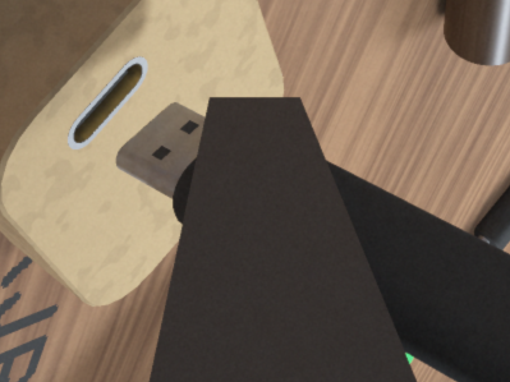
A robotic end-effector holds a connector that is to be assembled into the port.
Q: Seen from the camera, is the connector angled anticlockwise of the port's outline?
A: No

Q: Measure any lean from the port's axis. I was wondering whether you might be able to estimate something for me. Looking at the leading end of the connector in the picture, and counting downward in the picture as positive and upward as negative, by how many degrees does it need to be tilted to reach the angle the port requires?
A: -7°

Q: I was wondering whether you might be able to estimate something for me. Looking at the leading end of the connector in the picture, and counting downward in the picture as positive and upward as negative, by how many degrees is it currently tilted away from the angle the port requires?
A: +7°

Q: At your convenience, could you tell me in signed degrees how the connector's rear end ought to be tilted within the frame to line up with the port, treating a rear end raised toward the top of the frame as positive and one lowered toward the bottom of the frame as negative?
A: -7°

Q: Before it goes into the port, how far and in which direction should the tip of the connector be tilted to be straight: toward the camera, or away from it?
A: 3° toward the camera
